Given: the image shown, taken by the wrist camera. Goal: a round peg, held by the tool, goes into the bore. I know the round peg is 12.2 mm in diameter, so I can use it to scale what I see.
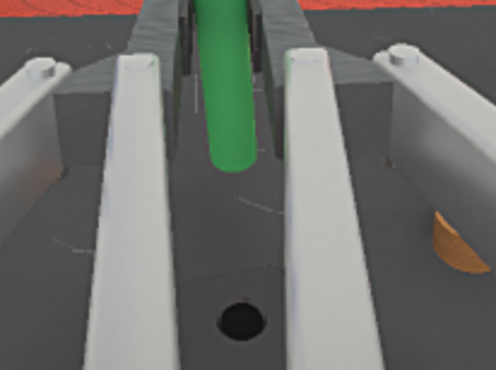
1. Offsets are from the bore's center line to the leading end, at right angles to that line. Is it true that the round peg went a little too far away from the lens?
Yes
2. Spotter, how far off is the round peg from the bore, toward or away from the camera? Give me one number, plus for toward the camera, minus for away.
-5.3 mm
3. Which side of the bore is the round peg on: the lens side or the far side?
the far side
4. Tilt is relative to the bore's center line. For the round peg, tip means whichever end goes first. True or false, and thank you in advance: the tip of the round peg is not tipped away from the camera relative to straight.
False
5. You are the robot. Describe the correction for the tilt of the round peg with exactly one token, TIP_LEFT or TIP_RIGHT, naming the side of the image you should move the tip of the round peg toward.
TIP_LEFT
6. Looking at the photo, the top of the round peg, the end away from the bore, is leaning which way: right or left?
left
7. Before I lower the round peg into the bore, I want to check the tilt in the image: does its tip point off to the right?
Yes
